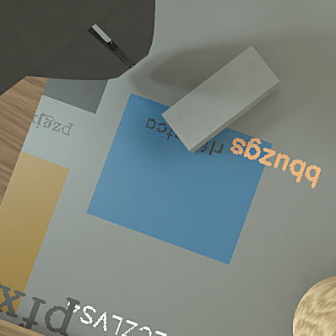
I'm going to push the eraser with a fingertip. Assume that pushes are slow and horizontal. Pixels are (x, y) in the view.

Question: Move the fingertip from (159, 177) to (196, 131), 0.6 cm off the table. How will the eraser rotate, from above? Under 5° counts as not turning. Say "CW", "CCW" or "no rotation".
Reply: no rotation
